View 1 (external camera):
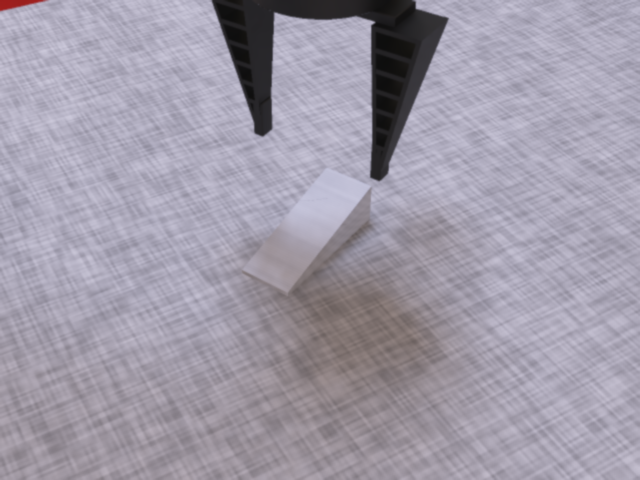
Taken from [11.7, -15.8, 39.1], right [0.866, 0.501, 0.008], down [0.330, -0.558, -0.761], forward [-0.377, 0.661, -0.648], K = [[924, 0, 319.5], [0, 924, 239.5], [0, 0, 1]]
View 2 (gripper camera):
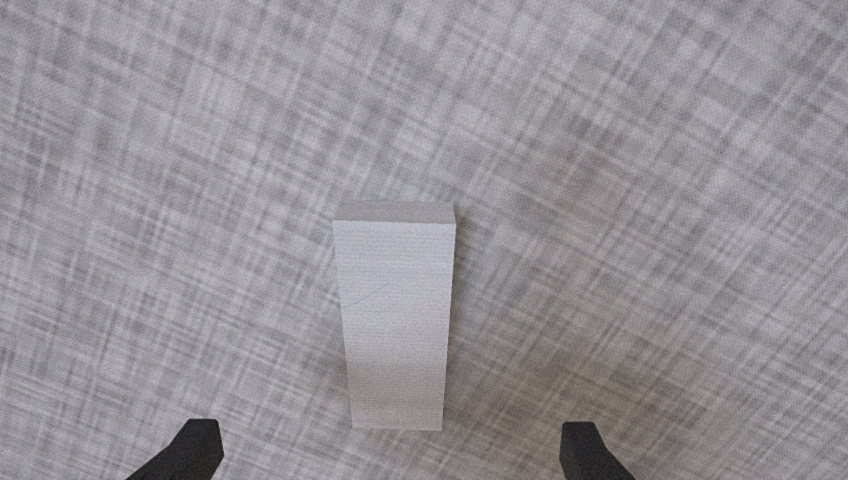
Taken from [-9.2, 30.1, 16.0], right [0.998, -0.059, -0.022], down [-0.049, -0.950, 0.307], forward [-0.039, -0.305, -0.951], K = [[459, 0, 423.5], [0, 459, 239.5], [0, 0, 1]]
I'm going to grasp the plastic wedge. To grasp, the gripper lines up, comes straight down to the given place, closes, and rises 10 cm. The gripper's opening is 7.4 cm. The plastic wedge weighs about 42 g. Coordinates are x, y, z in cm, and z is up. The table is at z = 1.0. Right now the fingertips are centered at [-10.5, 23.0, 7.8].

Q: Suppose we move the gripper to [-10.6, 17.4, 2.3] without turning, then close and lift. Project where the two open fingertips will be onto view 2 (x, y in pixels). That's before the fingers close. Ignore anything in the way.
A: [314, 453] and [513, 455]

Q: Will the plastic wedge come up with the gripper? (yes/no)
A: no

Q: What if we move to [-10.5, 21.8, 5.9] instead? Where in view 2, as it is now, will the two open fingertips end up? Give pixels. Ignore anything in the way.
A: [263, 422] and [540, 425]
